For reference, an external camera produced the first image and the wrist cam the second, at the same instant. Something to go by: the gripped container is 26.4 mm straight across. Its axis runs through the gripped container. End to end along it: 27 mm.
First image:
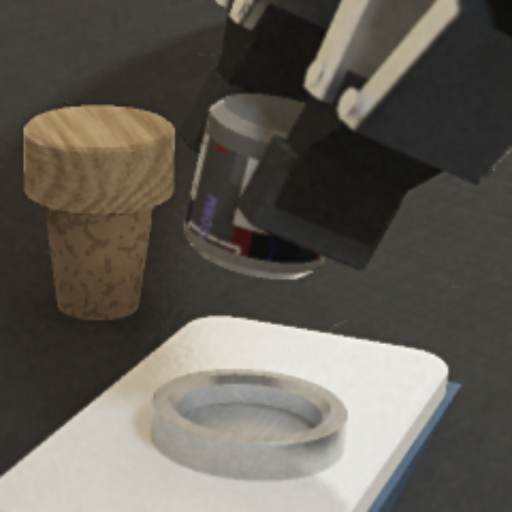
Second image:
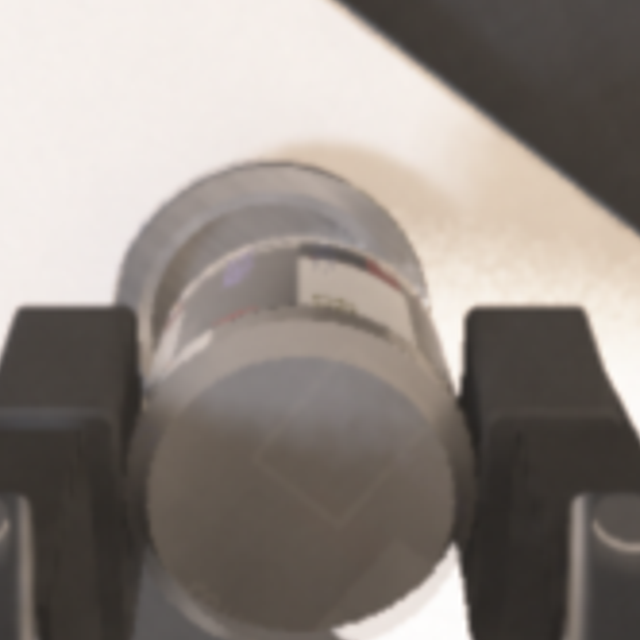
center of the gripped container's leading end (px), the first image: (251, 253)
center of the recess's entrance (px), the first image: (249, 403)
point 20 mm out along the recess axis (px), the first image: (257, 303)
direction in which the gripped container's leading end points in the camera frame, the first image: [-0.19, 0.90, 0.40]
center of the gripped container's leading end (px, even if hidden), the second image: (300, 370)
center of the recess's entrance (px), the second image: (272, 326)
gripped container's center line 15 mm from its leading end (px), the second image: (300, 436)
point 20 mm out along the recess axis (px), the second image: (290, 366)
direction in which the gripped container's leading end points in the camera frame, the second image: [0.00, -0.15, 0.99]
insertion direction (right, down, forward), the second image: [-0.11, -0.02, 0.99]
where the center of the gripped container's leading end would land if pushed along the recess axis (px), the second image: (271, 309)
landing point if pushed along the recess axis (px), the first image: (240, 404)
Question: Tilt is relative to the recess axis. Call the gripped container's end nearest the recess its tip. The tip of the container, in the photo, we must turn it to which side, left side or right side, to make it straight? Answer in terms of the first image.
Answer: right
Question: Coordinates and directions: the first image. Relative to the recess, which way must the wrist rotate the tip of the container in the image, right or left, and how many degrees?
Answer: Right, 9 degrees
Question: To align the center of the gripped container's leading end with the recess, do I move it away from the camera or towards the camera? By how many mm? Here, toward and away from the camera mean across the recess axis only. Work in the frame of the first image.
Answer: 1 mm away
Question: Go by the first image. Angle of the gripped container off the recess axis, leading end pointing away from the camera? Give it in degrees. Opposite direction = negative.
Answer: 3
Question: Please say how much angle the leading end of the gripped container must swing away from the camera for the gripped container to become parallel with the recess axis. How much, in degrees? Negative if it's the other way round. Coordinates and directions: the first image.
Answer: -3
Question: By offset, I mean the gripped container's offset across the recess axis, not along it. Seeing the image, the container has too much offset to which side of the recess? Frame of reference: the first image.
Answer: The left
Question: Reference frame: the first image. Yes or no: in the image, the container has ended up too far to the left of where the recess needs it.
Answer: Yes
